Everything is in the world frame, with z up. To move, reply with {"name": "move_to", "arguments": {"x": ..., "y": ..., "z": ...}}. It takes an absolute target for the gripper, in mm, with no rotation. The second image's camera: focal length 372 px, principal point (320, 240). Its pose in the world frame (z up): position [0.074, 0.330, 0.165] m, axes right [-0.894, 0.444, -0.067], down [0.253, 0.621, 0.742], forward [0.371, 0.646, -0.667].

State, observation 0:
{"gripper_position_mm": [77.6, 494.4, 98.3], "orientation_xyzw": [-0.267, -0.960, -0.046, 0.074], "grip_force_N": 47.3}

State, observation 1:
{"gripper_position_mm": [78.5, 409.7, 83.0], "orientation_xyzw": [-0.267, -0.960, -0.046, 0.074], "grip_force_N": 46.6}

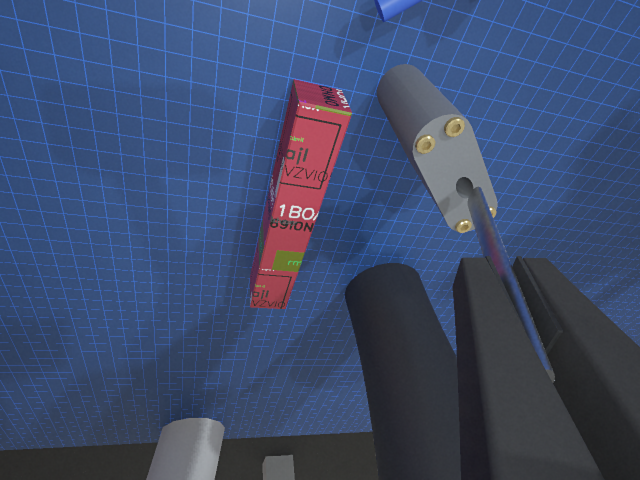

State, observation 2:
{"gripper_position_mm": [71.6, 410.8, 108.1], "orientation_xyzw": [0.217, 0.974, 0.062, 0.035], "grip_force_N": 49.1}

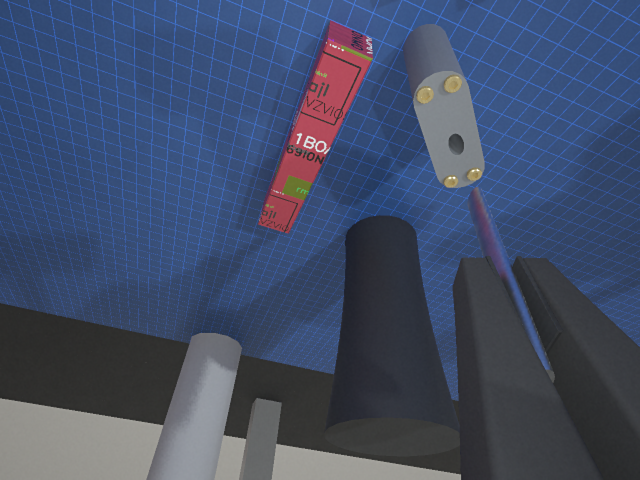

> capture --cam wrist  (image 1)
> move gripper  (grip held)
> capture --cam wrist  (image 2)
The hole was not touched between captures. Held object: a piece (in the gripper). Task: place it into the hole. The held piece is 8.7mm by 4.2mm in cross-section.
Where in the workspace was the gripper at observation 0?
[77.6, 494.4, 98.3]

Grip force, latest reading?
49.1 N

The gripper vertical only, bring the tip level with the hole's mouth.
{"name": "move_to", "arguments": {"x": 71.6, "y": 410.8, "z": 77.6}}
